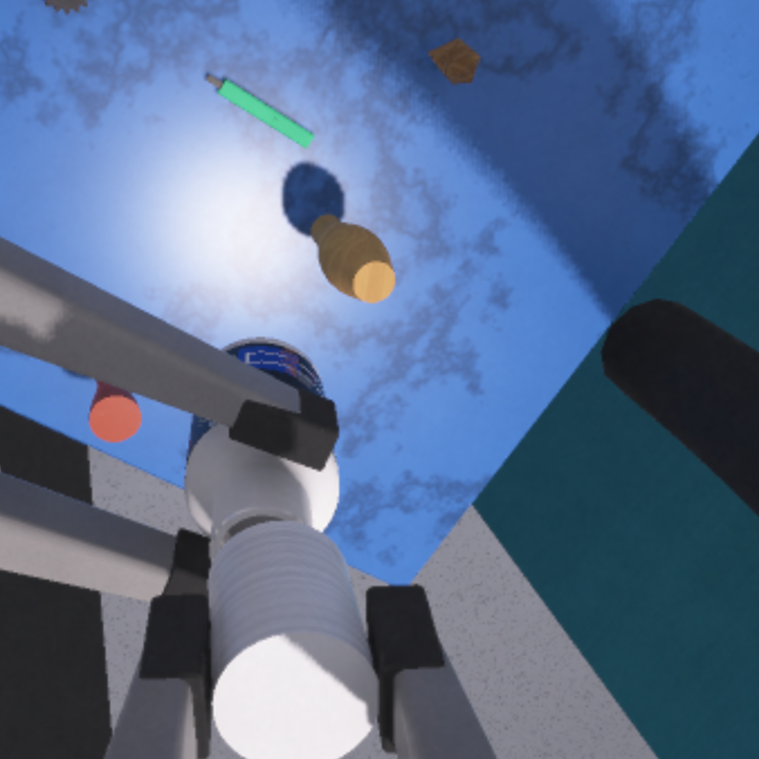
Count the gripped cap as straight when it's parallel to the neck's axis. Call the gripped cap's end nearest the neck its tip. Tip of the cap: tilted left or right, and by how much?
Left by 4°
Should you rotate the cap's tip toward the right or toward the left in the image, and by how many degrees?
Toward the right, 4°
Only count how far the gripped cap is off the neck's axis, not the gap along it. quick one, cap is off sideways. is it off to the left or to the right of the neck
to the right
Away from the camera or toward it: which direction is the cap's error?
Toward the camera.
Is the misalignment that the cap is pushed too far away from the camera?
No
